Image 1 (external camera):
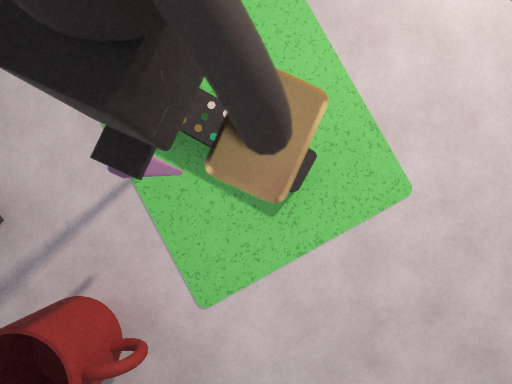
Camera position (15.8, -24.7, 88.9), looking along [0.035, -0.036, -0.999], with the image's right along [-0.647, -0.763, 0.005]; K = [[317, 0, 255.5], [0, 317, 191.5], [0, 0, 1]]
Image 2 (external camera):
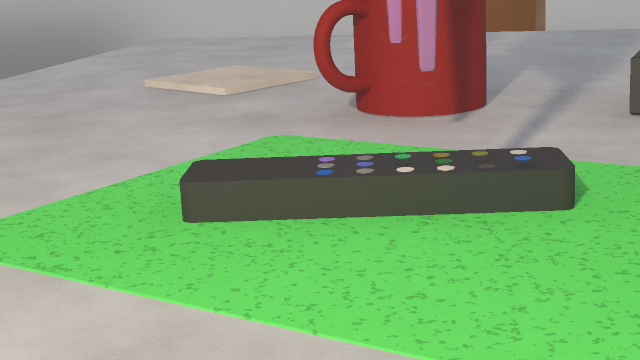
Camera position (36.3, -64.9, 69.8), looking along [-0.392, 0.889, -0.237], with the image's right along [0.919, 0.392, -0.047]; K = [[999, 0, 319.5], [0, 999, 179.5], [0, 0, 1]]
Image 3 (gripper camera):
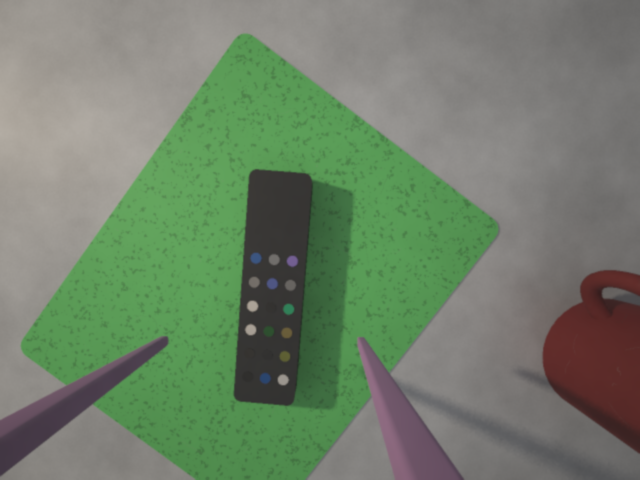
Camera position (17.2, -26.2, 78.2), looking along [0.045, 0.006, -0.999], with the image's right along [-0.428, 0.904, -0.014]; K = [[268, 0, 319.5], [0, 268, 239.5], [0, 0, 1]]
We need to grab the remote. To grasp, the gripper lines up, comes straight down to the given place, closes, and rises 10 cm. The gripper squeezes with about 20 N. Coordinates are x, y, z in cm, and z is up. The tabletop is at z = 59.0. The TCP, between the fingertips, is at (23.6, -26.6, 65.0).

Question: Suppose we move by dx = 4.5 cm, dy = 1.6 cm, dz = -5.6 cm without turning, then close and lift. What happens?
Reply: It's held firmly, and lifts cleanly.

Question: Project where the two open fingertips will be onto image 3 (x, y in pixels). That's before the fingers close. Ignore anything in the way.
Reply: (208, 373) and (340, 374)
